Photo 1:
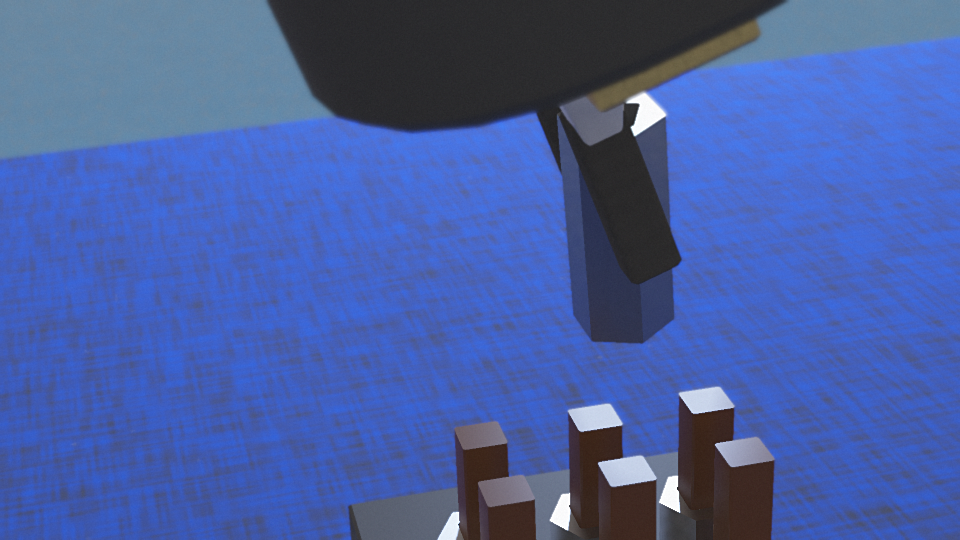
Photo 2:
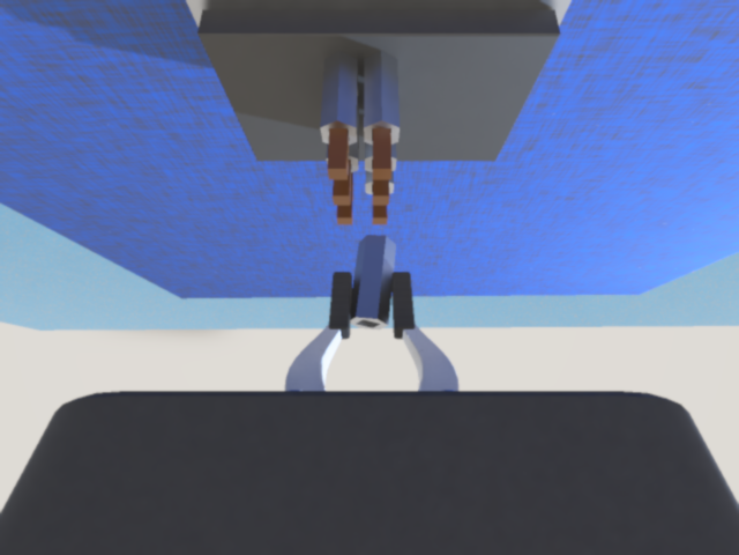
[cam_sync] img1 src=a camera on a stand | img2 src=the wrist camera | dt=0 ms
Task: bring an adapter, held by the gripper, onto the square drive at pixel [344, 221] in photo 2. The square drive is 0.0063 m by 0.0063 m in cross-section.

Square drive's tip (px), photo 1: (744, 451)
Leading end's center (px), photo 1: (623, 318)
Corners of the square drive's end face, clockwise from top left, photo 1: (714, 443), (757, 436), (775, 460), (730, 467)
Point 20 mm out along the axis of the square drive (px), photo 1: (748, 319)
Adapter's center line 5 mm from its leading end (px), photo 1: (621, 288)
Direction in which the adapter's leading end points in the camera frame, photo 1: [0.10, 0.84, 0.53]
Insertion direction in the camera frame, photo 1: [0.04, 0.91, 0.42]
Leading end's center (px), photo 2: (377, 243)
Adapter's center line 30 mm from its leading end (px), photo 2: (368, 320)
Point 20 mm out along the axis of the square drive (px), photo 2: (343, 266)
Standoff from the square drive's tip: 16 mm
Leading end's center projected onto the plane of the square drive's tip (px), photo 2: (377, 205)
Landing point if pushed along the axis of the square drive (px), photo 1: (624, 417)

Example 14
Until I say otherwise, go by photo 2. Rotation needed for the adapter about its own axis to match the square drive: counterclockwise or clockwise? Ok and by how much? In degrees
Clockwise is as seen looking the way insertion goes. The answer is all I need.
Counterclockwise, 26°

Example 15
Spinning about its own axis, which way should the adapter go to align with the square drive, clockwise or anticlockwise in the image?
It should go anticlockwise.

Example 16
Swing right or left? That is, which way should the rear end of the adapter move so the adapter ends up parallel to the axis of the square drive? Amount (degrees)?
Right, 6°

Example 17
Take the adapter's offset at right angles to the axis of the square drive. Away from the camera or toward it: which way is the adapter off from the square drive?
toward

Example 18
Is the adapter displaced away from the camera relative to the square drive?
No

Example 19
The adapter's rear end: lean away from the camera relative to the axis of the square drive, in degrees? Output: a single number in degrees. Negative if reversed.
-5

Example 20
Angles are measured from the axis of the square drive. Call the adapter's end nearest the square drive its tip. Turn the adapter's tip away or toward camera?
toward

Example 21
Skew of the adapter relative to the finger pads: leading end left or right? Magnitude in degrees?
Right, 6°

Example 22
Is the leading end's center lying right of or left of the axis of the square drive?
Right
